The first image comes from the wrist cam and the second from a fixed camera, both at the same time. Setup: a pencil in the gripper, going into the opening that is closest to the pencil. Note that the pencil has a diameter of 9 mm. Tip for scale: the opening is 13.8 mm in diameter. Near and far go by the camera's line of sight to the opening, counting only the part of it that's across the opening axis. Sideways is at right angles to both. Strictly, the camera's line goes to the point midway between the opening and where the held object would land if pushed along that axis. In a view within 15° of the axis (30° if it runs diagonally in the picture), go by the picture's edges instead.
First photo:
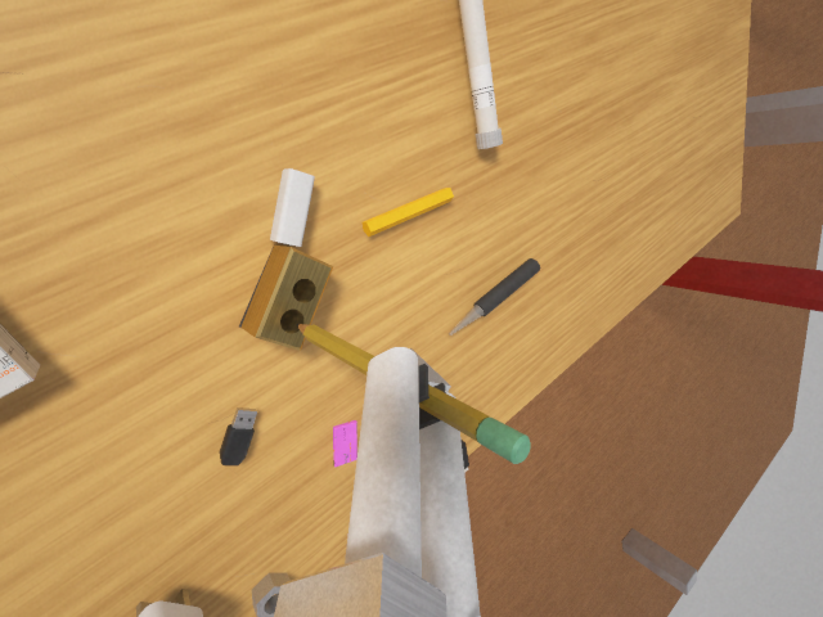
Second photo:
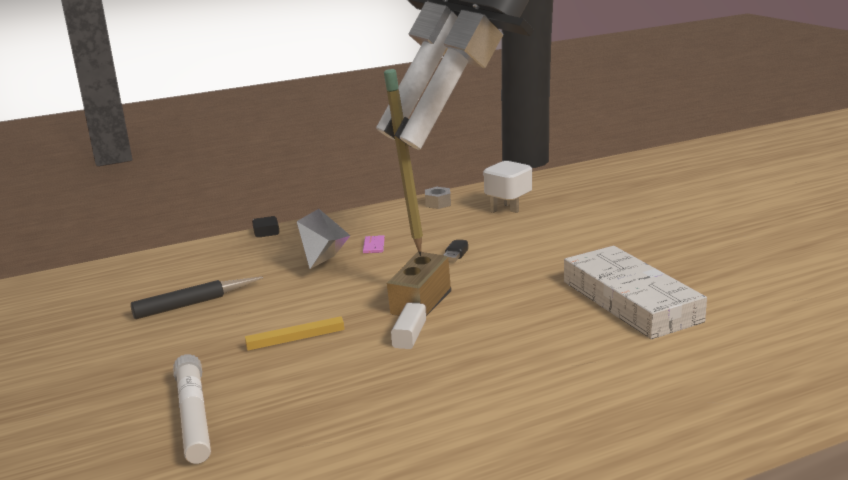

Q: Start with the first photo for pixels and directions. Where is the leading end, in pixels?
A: [297, 324]
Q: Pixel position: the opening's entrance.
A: [292, 321]
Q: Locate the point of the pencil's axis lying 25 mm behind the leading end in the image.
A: [318, 336]
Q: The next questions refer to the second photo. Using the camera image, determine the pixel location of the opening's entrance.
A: [422, 260]
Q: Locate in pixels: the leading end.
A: [420, 255]
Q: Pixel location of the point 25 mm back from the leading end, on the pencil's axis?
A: [415, 226]
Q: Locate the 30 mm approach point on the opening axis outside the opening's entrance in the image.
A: [418, 226]
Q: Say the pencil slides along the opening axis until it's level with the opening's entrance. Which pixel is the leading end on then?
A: [420, 259]
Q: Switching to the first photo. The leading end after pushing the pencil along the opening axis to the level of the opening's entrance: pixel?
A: [294, 323]
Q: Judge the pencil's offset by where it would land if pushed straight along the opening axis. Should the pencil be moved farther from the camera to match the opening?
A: No
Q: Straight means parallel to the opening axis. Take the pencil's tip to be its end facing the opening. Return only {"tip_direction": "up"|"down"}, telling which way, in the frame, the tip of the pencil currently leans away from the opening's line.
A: {"tip_direction": "up"}
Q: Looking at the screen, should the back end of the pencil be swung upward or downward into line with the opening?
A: upward
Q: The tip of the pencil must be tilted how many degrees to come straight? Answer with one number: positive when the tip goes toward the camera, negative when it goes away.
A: -5°
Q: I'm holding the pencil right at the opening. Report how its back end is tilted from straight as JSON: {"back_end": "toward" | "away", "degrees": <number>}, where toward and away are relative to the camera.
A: {"back_end": "away", "degrees": 5}
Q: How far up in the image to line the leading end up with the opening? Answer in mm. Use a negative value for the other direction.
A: +0.5
